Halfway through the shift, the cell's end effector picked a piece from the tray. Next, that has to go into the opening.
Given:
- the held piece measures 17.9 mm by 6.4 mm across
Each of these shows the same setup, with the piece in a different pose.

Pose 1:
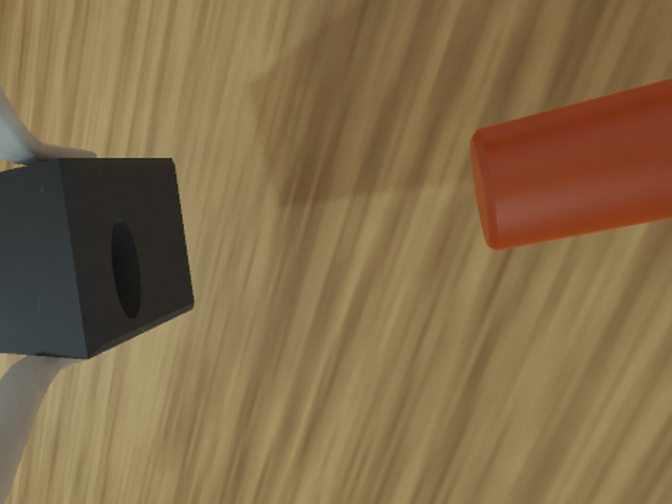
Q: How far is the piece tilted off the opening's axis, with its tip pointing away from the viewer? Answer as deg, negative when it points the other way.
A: -12

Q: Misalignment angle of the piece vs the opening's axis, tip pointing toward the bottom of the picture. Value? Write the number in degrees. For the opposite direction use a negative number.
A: 8

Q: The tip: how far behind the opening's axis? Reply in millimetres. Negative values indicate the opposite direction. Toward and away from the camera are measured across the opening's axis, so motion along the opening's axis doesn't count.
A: -1

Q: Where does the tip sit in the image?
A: (480, 195)

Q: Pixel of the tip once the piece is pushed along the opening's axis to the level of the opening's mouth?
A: (120, 234)

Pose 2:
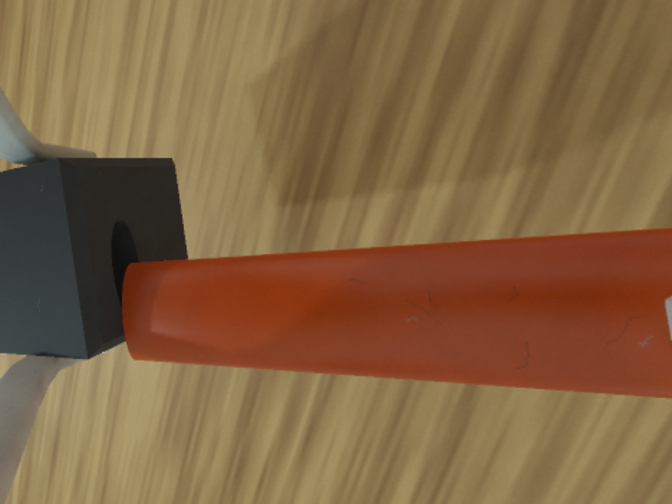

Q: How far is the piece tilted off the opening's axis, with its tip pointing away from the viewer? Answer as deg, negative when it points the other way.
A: 0

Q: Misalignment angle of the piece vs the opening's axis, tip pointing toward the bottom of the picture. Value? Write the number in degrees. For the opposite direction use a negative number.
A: 0

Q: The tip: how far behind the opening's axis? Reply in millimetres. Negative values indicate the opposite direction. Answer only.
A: 1

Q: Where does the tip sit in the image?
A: (130, 311)

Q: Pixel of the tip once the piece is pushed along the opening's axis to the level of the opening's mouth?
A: (130, 311)

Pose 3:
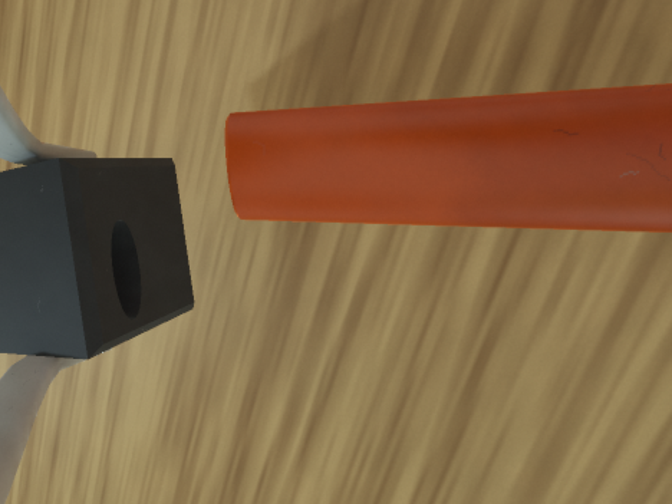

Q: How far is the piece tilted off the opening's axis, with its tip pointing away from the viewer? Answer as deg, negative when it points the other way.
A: -8

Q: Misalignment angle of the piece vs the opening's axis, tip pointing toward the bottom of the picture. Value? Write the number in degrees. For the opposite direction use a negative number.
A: -8

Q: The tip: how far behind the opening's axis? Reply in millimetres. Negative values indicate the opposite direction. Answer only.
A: 0

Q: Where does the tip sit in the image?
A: (232, 168)

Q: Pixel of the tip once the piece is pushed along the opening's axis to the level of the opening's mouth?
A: (117, 188)

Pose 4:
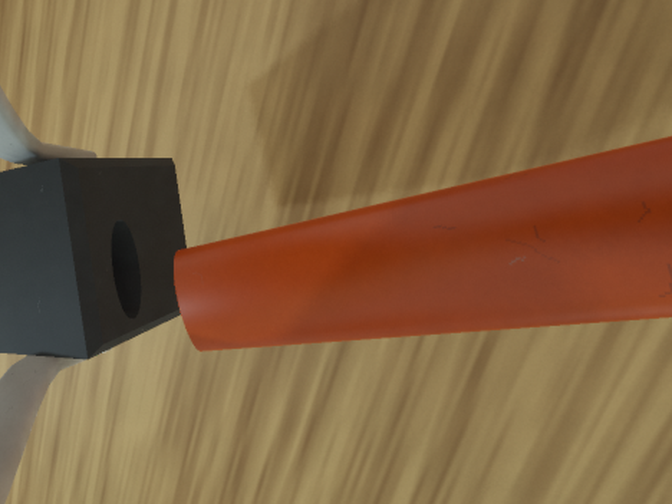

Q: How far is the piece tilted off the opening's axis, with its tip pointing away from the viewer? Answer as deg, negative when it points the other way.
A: 4

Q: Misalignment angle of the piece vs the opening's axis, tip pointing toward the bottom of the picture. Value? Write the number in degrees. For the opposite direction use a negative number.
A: 6

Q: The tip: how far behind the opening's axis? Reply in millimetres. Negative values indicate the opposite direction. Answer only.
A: 1

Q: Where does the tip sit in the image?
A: (186, 300)

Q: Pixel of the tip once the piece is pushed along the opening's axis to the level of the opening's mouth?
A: (130, 301)

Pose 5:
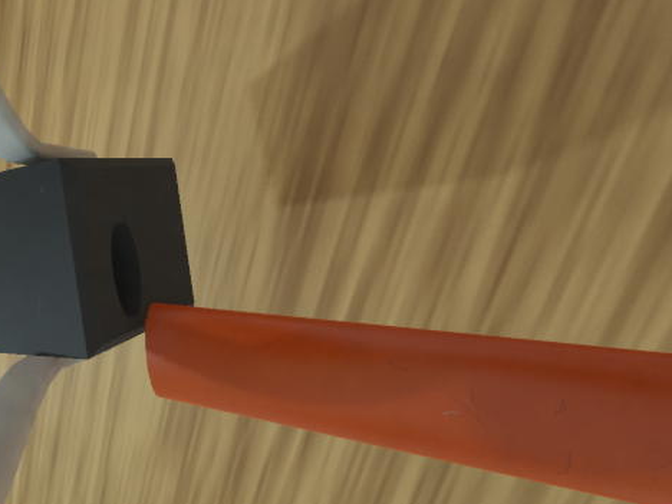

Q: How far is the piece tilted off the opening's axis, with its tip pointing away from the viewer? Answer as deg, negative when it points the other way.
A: -1

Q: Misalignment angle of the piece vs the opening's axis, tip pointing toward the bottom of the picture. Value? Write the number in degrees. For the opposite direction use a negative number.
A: -5

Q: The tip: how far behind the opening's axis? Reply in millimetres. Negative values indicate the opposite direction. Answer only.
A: 4

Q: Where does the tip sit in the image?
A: (153, 349)

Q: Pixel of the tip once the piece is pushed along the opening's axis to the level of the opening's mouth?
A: (140, 348)

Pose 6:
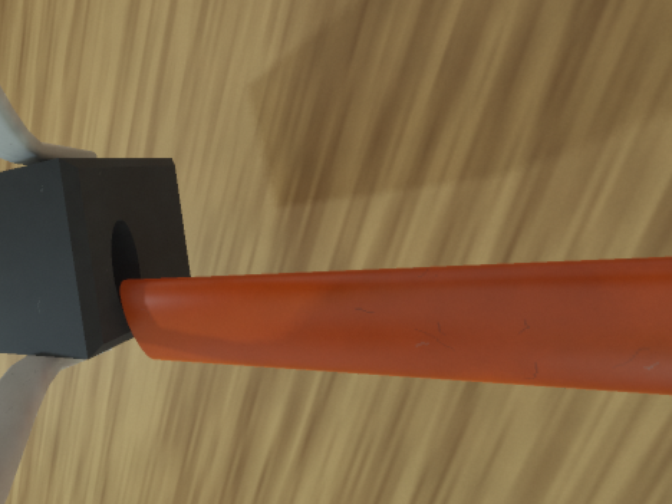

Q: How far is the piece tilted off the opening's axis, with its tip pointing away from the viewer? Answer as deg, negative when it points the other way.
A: 0

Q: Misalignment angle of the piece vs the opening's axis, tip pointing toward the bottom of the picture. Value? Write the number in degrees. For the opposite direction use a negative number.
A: 0

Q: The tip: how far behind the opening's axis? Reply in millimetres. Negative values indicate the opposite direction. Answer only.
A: 2

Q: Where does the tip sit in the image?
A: (137, 320)

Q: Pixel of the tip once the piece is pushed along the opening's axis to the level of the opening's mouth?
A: (134, 320)

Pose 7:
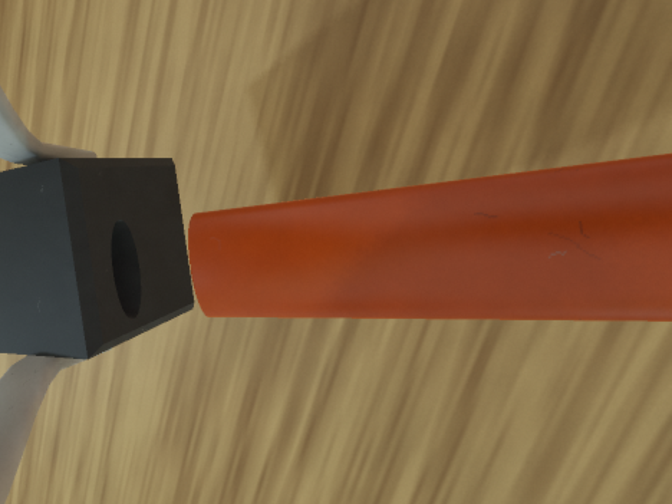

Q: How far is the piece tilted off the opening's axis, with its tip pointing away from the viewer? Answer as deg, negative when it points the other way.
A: 0

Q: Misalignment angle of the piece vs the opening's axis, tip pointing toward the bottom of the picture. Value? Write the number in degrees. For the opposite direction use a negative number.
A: 0

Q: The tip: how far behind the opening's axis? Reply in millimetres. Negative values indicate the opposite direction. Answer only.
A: 0

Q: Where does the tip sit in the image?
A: (198, 265)

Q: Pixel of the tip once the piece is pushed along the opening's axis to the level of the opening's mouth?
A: (126, 269)

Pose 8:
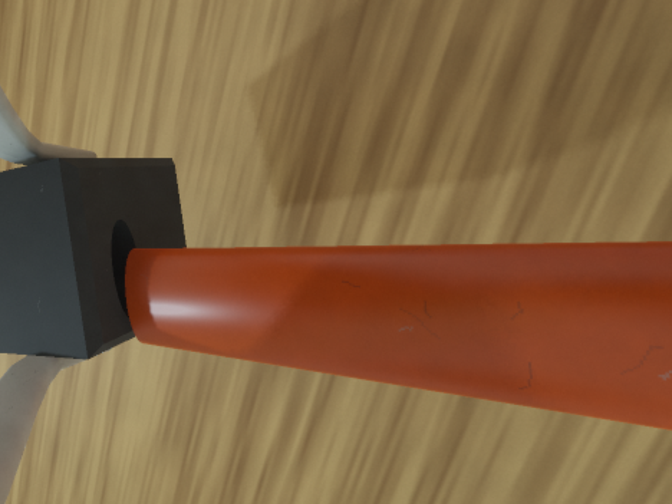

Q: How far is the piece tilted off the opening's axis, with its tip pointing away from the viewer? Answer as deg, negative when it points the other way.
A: 7

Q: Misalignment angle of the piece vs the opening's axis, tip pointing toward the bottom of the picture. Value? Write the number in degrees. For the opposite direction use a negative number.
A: -3

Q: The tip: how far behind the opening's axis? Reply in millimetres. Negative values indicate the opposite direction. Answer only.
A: 1

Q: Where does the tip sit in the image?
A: (136, 295)

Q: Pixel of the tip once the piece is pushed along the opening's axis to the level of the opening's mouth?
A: (131, 296)
